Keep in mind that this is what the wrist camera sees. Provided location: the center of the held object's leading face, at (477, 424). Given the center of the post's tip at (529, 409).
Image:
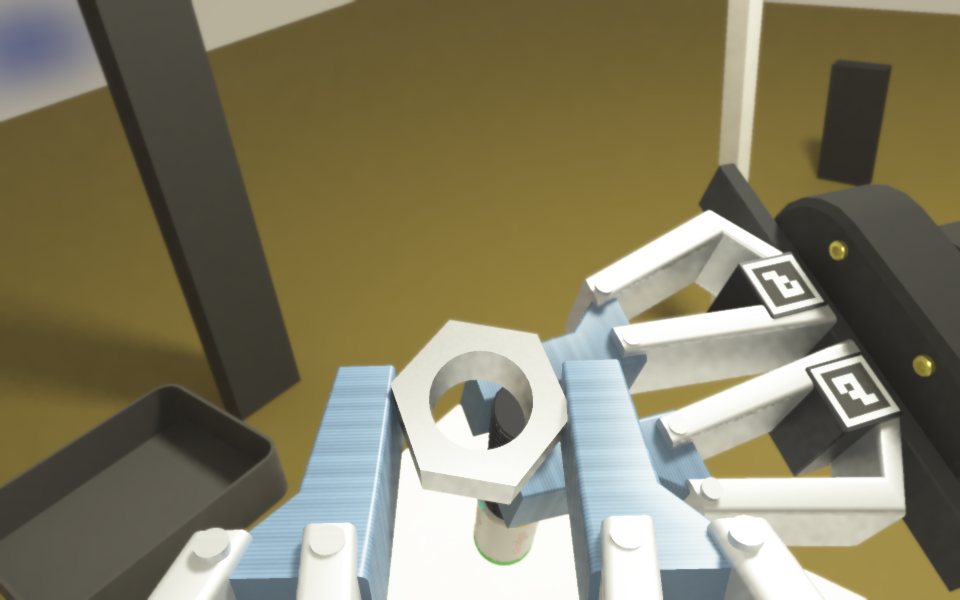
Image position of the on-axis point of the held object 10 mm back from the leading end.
(480, 406)
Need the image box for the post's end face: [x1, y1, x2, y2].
[494, 378, 564, 441]
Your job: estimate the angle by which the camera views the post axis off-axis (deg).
26
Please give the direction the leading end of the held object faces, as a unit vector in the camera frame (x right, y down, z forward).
[-0.04, 0.45, 0.89]
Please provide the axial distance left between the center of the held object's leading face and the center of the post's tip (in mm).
22.5
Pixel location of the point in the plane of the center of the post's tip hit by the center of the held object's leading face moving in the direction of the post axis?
(474, 471)
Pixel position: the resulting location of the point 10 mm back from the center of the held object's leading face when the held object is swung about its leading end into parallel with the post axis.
(480, 399)
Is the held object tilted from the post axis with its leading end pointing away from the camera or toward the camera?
Away
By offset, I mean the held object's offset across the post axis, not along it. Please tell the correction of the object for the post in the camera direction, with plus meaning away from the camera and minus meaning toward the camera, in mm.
+15.3 mm
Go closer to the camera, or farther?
Farther.
